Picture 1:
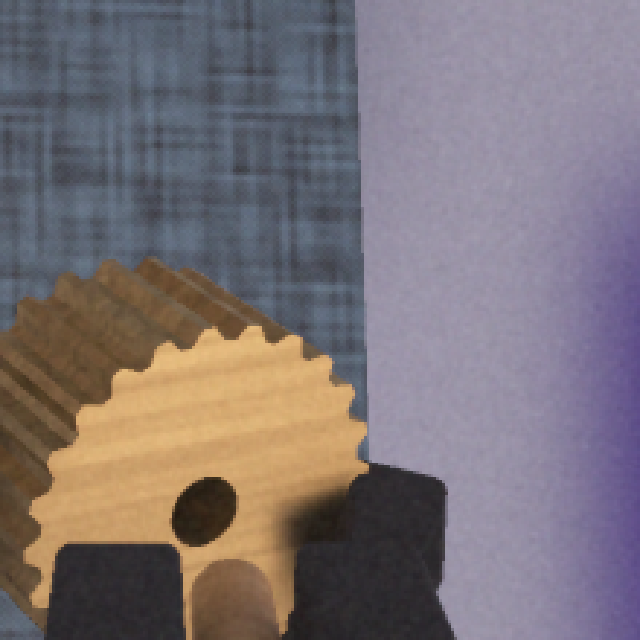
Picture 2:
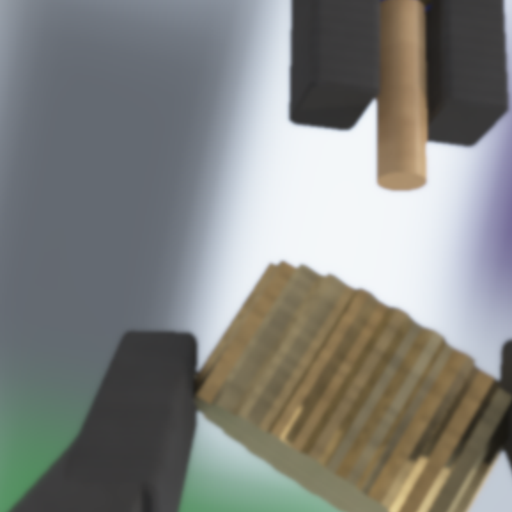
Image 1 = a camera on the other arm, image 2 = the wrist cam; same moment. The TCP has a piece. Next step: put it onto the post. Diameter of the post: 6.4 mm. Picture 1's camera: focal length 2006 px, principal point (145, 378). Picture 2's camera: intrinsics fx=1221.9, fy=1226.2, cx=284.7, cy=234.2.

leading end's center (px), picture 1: (204, 511)
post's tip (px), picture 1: (231, 598)
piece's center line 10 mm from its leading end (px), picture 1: (148, 465)
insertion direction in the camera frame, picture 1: [0.00, 0.24, -0.97]
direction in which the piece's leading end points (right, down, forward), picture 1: [0.48, 0.37, -0.80]
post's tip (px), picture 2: (401, 182)
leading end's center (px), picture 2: (390, 344)
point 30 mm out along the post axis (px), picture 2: (404, 423)
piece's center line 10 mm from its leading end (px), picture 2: (346, 416)
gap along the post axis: 21 mm
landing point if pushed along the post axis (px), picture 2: (388, 182)
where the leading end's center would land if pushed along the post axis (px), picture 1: (211, 592)
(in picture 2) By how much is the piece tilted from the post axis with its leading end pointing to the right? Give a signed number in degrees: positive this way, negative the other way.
31
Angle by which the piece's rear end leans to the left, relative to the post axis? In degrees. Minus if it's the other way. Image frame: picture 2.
31
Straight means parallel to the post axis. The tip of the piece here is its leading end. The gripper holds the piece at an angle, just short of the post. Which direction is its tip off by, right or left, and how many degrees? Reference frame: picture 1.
Right, 27 degrees
